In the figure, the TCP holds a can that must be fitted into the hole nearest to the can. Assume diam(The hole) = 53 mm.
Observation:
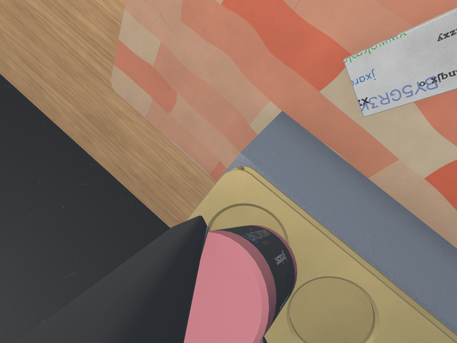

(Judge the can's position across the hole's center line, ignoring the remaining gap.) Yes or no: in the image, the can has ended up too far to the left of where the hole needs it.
No
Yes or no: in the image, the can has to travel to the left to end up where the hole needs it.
Yes
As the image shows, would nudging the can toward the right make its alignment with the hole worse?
Yes
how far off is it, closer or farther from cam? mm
farther, 6.9 mm
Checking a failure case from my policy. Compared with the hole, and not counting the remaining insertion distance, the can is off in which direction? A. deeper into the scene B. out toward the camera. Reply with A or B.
A
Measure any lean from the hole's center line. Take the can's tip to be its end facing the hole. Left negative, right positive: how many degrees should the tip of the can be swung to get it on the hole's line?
-15.8°
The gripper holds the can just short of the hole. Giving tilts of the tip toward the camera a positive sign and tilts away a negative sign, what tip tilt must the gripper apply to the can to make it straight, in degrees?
+10.5°
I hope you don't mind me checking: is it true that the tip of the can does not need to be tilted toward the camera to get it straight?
No
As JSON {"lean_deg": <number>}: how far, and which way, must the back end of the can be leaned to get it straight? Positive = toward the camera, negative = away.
{"lean_deg": -10.5}
